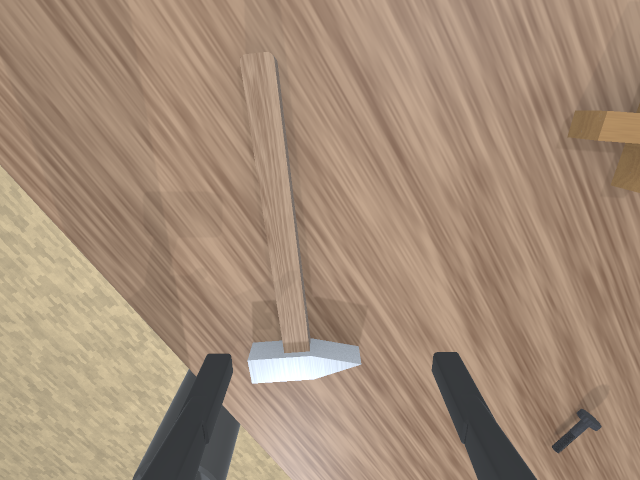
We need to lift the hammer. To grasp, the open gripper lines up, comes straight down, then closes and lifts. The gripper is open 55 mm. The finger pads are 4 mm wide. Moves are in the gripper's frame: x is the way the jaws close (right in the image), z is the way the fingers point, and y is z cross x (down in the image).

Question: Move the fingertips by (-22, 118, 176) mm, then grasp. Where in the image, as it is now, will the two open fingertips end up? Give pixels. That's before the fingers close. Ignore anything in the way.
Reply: (268, 338) and (333, 338)

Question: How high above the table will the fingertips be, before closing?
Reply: 8 mm

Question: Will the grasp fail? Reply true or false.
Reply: false

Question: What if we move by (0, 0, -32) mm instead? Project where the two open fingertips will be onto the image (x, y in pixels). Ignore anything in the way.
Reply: (193, 471) and (479, 471)

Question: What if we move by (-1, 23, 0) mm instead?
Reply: (235, 426) and (419, 425)

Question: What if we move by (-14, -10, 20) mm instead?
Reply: (200, 296) and (371, 294)

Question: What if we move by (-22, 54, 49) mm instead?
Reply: (221, 389) and (341, 388)

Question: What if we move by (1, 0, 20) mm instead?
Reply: (249, 322) and (417, 321)
